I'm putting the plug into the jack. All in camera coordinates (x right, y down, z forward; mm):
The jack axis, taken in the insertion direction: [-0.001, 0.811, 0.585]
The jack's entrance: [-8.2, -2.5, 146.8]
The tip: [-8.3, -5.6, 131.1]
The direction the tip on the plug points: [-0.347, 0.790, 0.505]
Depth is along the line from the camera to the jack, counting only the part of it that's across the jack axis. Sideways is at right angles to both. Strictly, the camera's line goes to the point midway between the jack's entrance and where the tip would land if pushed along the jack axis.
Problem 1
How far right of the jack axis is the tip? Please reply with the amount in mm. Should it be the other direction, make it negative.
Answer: -0.9
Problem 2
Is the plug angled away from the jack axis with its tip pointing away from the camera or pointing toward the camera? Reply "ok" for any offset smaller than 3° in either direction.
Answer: ok
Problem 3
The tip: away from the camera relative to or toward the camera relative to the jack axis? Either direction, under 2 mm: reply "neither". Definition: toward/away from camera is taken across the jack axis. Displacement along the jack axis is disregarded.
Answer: Toward
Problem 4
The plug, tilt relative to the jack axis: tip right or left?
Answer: Left
